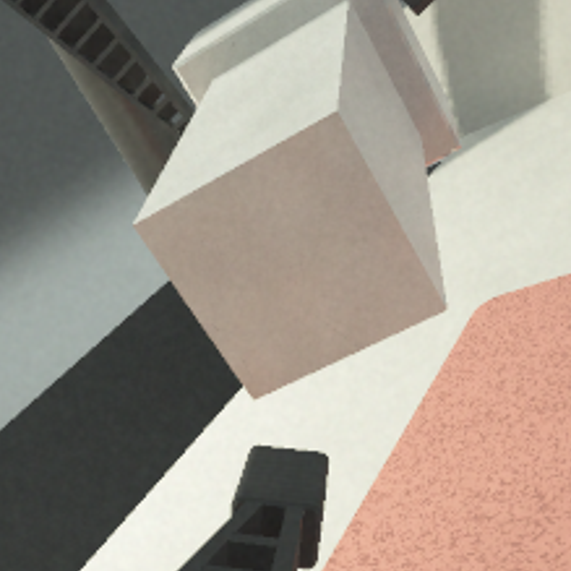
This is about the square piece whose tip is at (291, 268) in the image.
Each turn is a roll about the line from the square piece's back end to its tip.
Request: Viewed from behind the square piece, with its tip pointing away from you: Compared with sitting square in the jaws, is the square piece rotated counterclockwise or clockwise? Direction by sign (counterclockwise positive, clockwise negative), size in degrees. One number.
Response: 14.0
